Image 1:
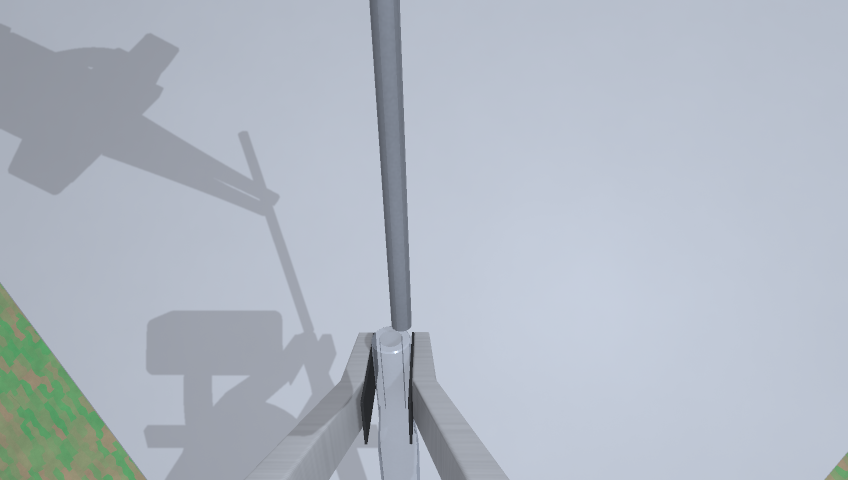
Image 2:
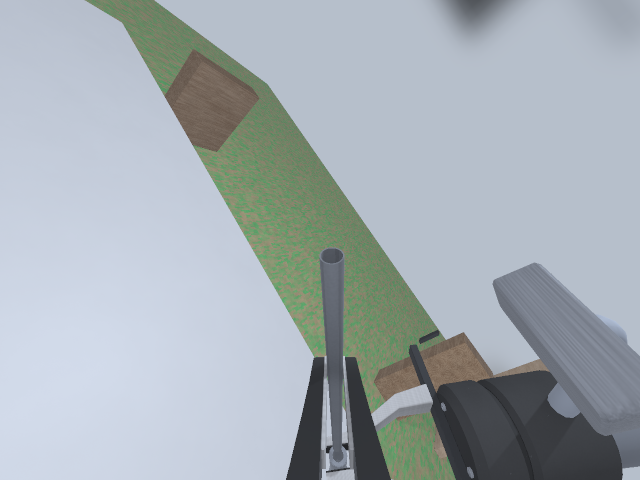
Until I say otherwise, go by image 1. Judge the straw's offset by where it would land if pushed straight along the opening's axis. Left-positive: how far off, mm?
-3 mm
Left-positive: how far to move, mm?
3 mm
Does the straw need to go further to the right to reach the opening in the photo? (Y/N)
N
